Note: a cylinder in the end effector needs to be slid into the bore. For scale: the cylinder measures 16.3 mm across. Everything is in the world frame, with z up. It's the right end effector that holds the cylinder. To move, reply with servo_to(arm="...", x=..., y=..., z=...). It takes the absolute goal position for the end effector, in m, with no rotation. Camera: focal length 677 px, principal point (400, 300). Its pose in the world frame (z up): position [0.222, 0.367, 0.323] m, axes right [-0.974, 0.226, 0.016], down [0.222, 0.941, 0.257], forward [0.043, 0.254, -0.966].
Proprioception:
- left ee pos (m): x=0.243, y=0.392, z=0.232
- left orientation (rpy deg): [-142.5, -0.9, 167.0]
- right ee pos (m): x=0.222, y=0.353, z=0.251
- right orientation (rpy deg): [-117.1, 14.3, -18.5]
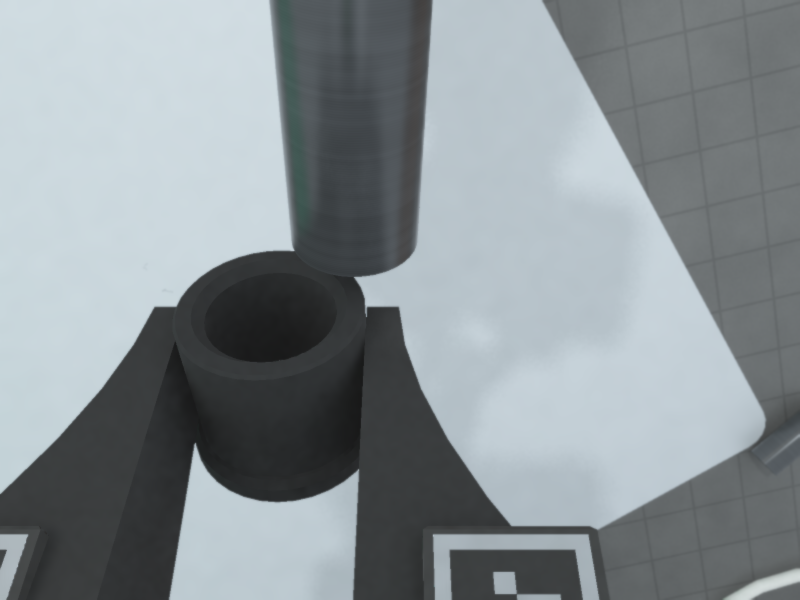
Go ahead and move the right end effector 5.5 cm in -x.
servo_to(arm="right", x=0.167, y=0.353, z=0.251)
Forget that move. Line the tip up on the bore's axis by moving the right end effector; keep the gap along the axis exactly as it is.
servo_to(arm="right", x=0.233, y=0.354, z=0.258)
